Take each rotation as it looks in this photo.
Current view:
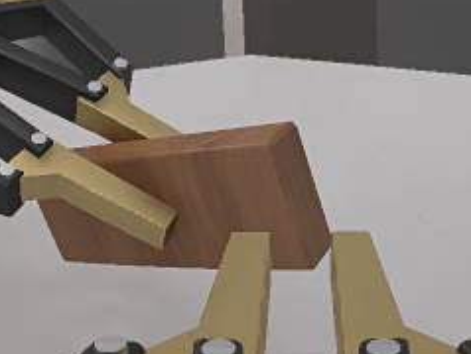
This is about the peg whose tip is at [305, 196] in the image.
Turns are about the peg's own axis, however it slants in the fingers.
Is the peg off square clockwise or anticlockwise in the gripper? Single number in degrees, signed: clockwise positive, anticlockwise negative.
12
